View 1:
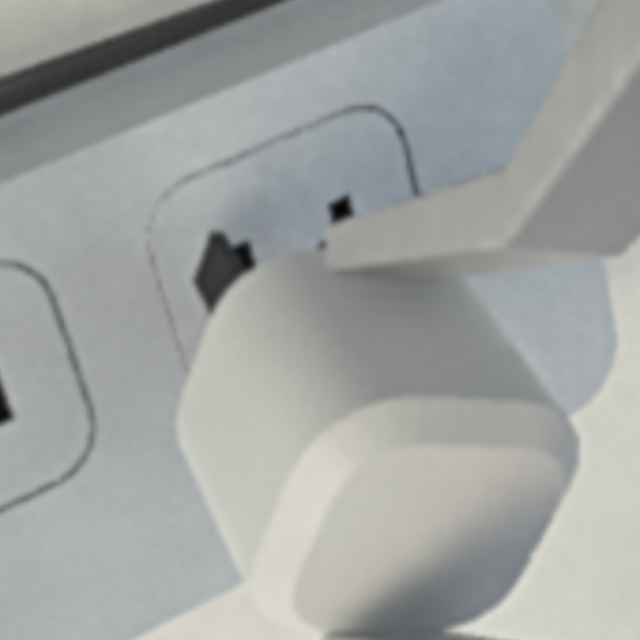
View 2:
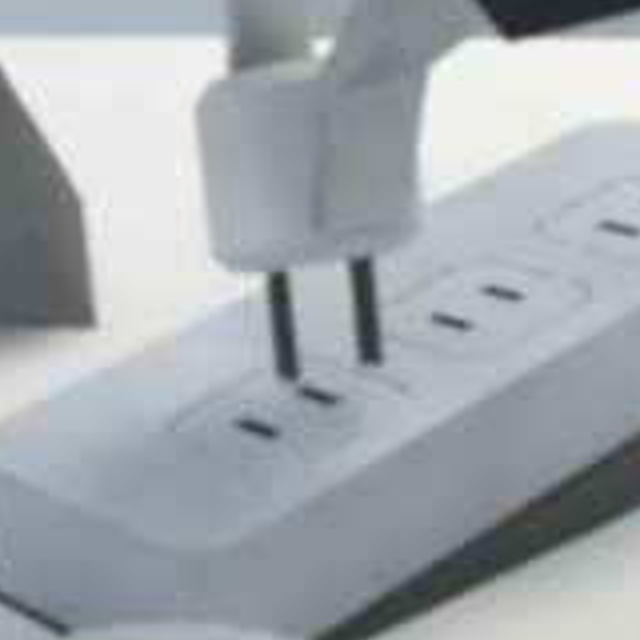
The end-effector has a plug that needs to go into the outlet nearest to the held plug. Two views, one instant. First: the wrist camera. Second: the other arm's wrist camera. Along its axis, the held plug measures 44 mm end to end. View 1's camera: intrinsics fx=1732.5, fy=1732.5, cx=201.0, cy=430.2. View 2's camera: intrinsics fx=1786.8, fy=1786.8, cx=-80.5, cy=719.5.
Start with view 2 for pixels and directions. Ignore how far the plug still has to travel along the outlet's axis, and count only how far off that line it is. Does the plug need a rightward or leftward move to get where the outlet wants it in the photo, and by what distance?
Leftward, 6 mm
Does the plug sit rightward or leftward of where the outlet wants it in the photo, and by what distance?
Rightward, 6 mm
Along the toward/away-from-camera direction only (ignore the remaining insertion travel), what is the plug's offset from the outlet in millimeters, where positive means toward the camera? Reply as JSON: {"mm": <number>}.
{"mm": -2}
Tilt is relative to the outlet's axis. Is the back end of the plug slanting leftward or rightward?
It slants leftward.
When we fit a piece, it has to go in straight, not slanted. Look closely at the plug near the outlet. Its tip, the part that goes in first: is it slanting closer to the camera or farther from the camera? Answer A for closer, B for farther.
A
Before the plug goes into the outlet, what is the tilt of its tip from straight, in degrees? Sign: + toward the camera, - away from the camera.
+21°
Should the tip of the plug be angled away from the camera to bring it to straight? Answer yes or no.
yes
